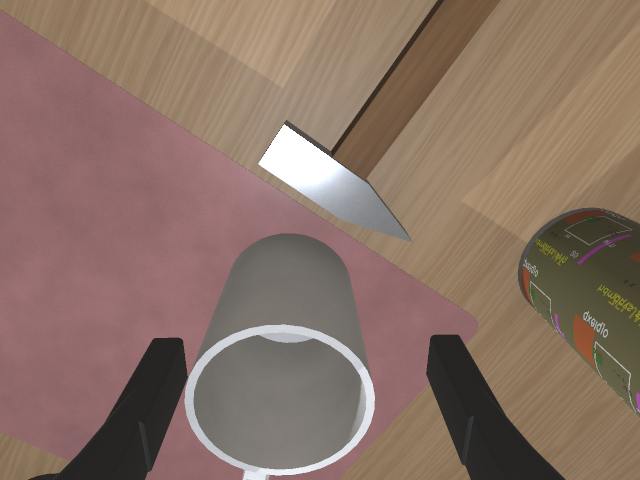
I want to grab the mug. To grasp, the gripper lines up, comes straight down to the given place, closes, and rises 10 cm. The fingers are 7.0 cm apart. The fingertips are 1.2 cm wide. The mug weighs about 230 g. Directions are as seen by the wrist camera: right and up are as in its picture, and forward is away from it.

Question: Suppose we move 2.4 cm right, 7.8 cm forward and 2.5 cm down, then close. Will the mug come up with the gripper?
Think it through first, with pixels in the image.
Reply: Open fingertips: (288, 365) and (436, 363)
Their height above the table: 7.1 cm
Way in: clear.
The fingers overlap it by 2.7 cm from their tips.
Width at the pads: 0.4 cm
Once gripped, the pads press on it head-on.
Weight: about 230 g
Center of mass: (283, 339), 3.8 cm horizontally from the middle of where it's gripped
The pads can hold that.
Answer: Yes.

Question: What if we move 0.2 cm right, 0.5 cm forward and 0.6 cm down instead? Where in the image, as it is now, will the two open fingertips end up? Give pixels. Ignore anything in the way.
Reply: (199, 373) and (431, 370)

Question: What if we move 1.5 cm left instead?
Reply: (134, 358) and (377, 355)

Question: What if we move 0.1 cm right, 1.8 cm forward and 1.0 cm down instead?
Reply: (207, 373) and (418, 370)

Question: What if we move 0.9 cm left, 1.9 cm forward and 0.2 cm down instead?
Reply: (175, 349) and (385, 347)
